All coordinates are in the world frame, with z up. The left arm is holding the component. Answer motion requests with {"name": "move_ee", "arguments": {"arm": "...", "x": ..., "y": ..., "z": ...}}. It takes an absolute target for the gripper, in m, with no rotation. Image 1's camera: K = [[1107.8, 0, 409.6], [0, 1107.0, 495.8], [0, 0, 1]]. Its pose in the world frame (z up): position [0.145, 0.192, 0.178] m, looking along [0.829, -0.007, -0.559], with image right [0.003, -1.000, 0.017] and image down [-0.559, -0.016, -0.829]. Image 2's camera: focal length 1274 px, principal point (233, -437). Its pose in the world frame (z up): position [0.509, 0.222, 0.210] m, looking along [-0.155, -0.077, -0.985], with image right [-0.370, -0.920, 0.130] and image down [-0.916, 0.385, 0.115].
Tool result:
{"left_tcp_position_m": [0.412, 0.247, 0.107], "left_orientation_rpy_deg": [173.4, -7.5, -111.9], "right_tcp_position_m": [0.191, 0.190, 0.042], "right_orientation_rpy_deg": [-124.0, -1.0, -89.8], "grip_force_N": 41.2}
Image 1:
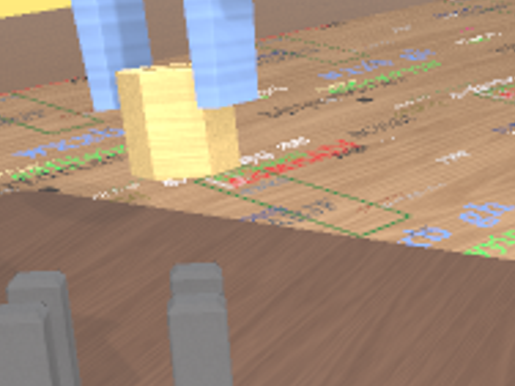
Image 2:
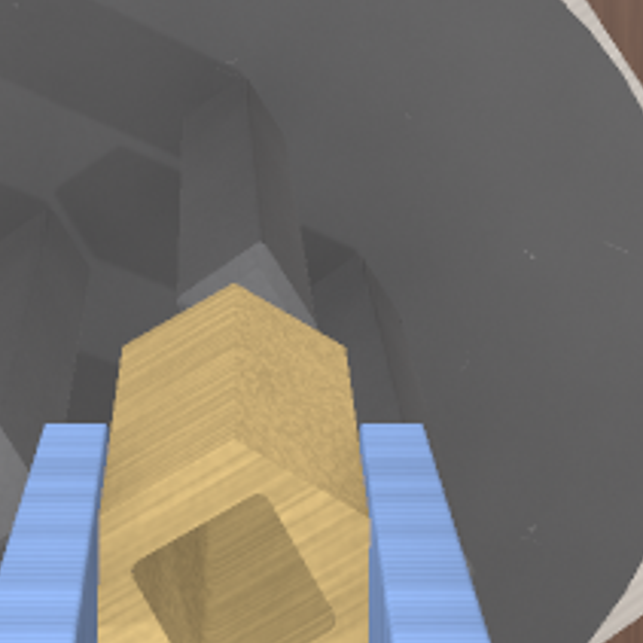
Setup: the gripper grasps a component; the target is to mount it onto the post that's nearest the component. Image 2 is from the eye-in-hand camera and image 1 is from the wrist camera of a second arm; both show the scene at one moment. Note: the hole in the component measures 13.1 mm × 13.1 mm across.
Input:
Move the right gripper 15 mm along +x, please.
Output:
{"name": "move_ee", "arguments": {"arm": "right", "x": 0.206, "y": 0.190, "z": 0.042}}
